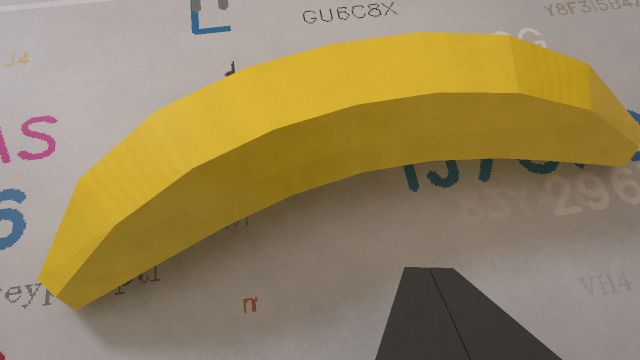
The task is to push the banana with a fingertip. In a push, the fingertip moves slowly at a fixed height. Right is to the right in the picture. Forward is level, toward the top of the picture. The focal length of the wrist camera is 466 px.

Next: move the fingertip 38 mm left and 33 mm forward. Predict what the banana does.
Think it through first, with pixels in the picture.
The push goes from (421, 303) to (225, 144).
In the picture, it goes mostly left.
The center of mass is at (346, 133).
The push's line passes below the center of mass.
Pushing left, below the center of mass, turns it clockwise.
Answer: It slides, and turns clockwise by about 20° (seen from above).
